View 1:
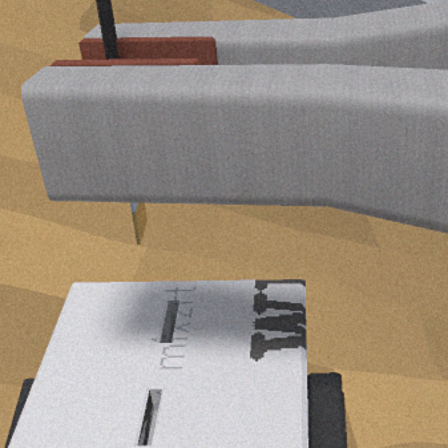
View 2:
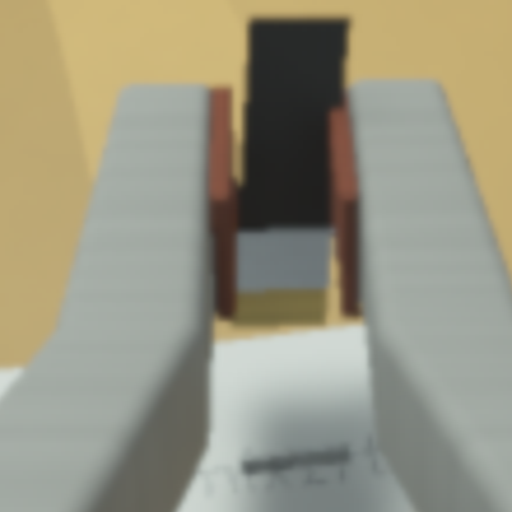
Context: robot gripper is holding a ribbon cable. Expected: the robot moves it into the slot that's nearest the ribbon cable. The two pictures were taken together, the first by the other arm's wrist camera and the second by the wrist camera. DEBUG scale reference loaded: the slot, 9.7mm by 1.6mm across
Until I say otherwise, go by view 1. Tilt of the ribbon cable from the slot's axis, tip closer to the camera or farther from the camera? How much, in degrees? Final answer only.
closer, 10°
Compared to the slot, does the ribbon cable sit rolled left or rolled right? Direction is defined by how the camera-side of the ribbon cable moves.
right
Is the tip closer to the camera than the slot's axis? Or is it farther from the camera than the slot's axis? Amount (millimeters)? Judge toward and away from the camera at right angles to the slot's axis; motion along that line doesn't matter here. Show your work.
View 1: tip at (142, 232), slot at (169, 319)
View 2: tip at (278, 325), slot at (295, 458)
Let g be the gap along the axis, d the offset away from view 1's camera, and s the offset to the right in view 1
s ≈ -1.4 mm
In view 1 it looks 11.3 mm out along the axis: 0.8 g + 0.6 d + 0.01 s = 11.3
In view 2 it looks 0.2 mm across the axis (right is positive): 0.98 d + 0.21 s = 0.2
Solving: g = 13.8 mm, d = 0.5 mm
Answer: farther, 0.5 mm
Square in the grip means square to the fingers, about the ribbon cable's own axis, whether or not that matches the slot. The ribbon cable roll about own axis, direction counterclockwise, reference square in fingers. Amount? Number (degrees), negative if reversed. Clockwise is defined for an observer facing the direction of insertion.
8
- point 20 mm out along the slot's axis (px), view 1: (146, 187)
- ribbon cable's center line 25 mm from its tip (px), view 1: (105, 11)
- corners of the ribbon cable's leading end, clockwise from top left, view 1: (144, 221), (147, 220), (140, 244), (137, 244)
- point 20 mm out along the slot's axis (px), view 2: (268, 279)
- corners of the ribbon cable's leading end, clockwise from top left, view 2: (230, 325), (325, 322), (326, 325), (230, 328)
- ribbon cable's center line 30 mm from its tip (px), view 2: (299, 22)
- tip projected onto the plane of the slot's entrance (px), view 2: (296, 445)
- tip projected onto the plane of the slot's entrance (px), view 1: (158, 318)
